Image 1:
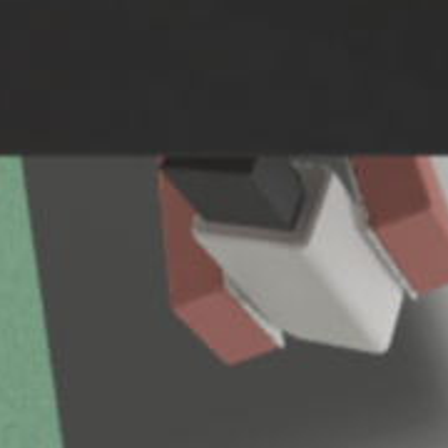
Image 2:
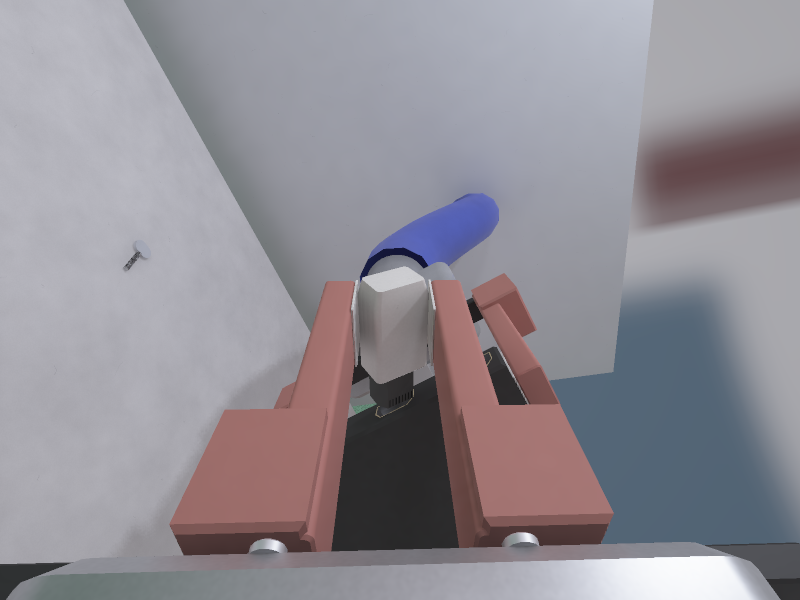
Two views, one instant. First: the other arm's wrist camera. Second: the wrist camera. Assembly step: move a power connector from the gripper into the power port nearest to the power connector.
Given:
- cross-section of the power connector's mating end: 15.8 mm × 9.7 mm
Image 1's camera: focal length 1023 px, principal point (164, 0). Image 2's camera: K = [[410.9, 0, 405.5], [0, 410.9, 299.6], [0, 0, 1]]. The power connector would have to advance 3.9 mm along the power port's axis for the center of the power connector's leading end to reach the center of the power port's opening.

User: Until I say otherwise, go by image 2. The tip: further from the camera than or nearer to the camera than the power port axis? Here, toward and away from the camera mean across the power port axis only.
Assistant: Nearer
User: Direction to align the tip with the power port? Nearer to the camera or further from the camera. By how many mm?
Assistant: Further, 2.1 mm
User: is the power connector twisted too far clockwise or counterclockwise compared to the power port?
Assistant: counterclockwise
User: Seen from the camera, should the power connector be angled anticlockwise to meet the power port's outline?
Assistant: No
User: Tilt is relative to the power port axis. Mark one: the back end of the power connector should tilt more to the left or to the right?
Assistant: left
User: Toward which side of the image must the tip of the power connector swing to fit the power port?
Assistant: Right
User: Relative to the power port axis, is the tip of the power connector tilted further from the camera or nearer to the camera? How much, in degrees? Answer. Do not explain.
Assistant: Further, 27°
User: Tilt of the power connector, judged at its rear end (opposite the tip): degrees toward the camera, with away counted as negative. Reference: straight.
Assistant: 27°
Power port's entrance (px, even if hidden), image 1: (200, 123)
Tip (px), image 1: (213, 142)
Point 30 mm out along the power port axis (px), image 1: (197, 299)
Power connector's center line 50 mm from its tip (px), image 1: (346, 310)
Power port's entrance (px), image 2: (394, 404)
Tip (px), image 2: (394, 395)
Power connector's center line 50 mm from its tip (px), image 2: (393, 280)
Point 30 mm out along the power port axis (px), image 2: (356, 339)
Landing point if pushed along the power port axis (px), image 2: (399, 404)
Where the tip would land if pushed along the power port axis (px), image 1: (214, 118)
